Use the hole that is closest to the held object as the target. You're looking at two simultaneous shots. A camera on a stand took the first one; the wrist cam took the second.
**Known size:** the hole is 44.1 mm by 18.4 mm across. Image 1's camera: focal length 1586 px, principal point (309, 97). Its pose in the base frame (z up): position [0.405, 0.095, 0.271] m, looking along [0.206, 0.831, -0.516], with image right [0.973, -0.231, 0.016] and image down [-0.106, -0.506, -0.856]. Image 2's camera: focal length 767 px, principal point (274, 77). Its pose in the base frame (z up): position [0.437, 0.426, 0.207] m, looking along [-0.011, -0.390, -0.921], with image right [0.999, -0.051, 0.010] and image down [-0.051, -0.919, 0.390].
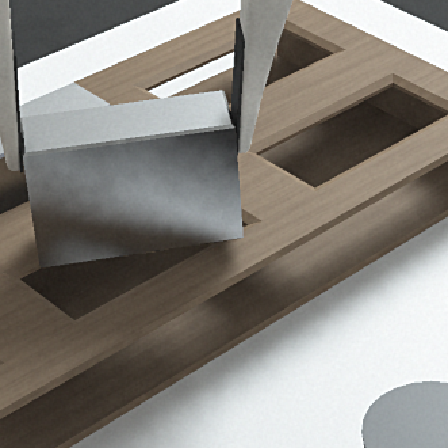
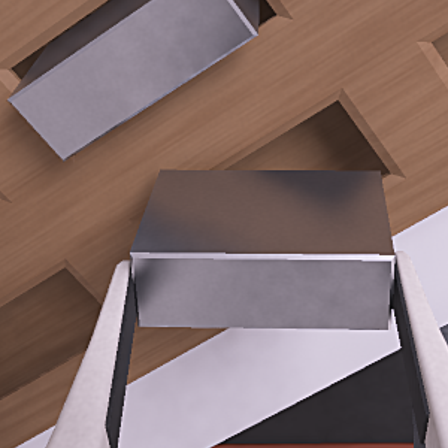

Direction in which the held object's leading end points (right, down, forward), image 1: [0.04, 0.86, 0.52]
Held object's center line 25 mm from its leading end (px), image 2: (262, 288)
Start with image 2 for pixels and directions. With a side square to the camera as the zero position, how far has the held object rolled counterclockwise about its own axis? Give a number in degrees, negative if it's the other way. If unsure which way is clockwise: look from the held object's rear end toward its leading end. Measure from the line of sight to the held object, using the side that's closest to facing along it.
5.6
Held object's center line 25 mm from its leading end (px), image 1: (126, 127)
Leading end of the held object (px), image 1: (139, 234)
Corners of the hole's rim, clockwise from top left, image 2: (141, 222), (338, 102), (392, 176), (199, 287)
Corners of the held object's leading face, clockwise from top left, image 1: (39, 230), (230, 202), (240, 238), (43, 268)
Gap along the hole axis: 2 mm
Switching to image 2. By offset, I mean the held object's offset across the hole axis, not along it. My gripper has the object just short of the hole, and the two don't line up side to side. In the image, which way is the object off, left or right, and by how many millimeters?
Right, 1 mm
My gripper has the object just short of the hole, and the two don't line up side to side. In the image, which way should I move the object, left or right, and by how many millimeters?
Left, 1 mm
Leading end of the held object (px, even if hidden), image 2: (270, 202)
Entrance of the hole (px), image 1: (135, 246)
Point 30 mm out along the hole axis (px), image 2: (265, 306)
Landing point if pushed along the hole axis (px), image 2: (270, 195)
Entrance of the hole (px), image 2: (265, 199)
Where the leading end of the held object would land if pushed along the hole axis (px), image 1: (139, 243)
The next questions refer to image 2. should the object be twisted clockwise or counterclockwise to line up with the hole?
counterclockwise
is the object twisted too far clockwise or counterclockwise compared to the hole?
clockwise
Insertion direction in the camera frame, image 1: [-0.02, 0.86, 0.52]
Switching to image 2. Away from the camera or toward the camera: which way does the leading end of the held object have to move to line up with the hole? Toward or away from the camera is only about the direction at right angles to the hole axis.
Away
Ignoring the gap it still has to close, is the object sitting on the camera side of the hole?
Yes
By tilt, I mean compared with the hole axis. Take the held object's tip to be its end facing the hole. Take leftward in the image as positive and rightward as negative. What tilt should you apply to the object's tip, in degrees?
3.0°
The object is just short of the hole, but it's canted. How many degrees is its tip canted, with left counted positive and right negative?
-3.0°
